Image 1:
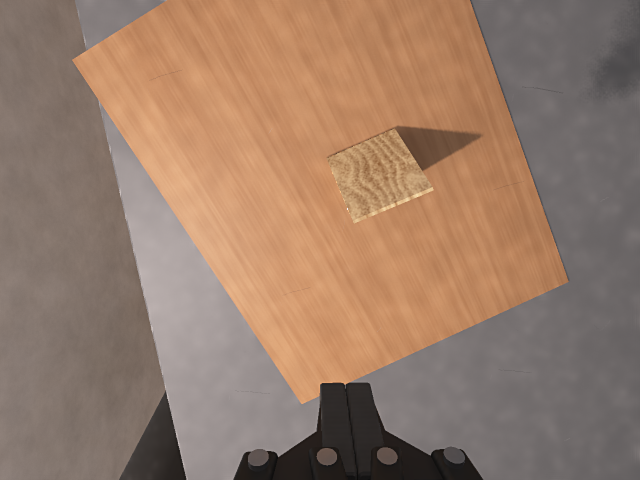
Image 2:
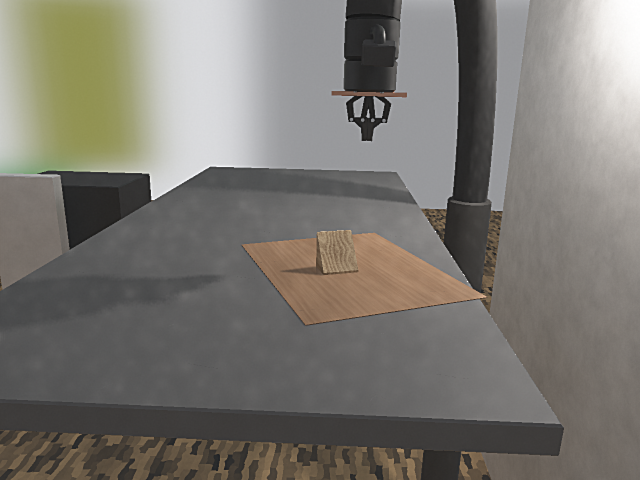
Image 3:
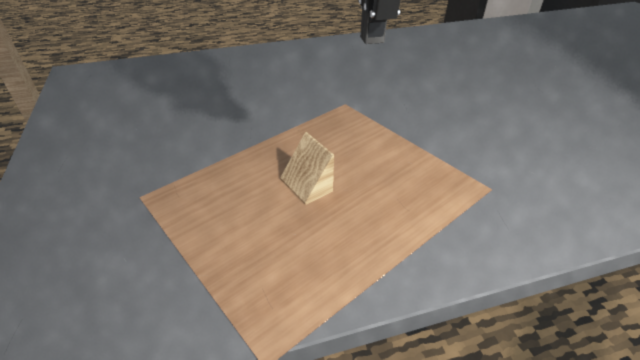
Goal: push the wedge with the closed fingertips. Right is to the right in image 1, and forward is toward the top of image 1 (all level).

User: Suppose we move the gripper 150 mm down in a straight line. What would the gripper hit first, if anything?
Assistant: Nothing
